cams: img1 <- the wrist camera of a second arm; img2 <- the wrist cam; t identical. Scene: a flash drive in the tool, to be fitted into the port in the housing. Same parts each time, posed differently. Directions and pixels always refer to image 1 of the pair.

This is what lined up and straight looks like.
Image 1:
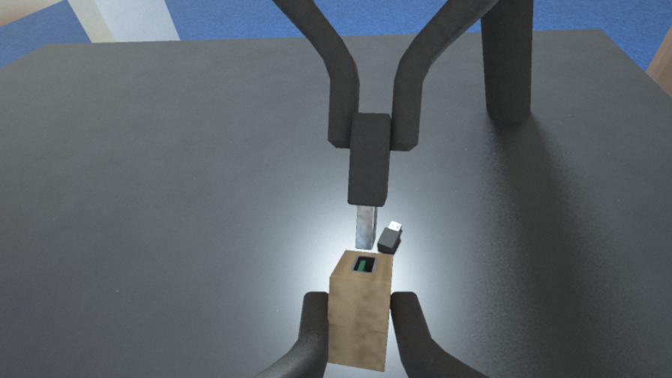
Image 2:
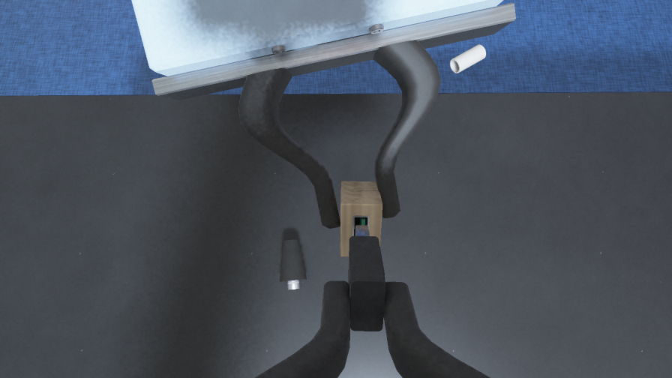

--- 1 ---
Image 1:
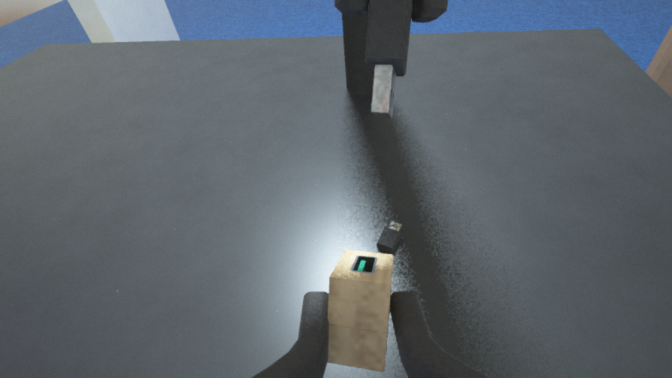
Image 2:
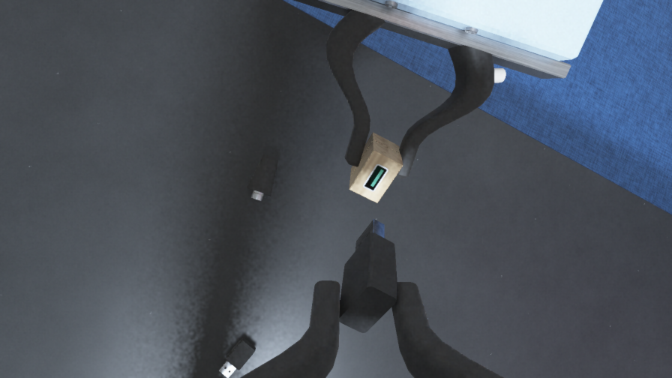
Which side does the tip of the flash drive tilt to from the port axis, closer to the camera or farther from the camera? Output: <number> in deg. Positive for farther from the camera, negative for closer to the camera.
-1
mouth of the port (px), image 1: (364, 263)

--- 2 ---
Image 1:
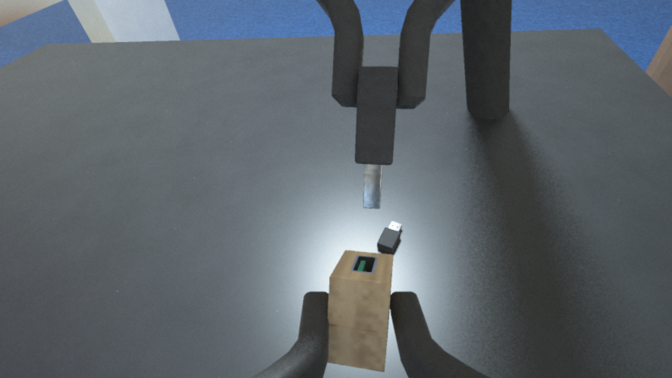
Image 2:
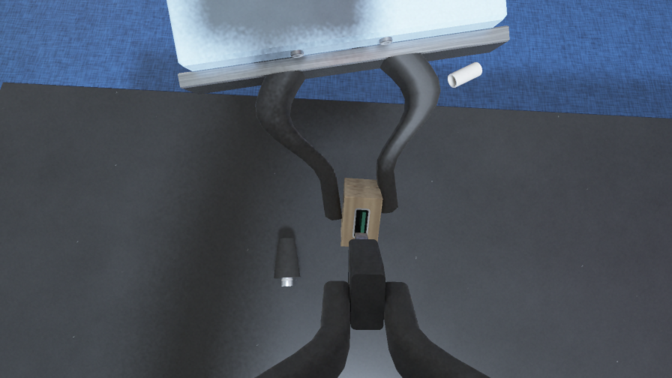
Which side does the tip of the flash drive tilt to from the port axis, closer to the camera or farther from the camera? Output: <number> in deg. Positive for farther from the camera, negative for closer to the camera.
6
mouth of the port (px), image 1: (364, 263)
